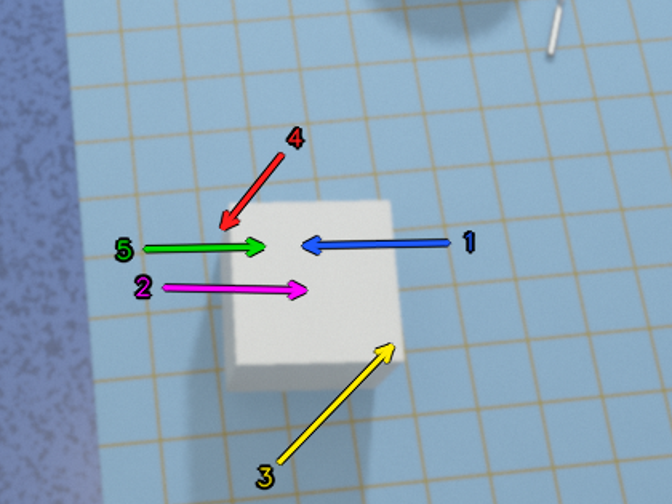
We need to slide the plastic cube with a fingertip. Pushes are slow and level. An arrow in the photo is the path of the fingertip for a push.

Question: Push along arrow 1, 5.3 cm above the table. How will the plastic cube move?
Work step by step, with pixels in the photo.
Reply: The push goes from (447, 242) to (305, 245).
In the photo, it goes mostly left.
The center of mass is at (305, 299). Projected to the push's height, it's at (311, 287).
The push's line passes above the center of mass.
Pushing left, above the center of mass, turns it counterclockwise.
Answer: It slides, and turns counterclockwise by about 30° (seen from above).
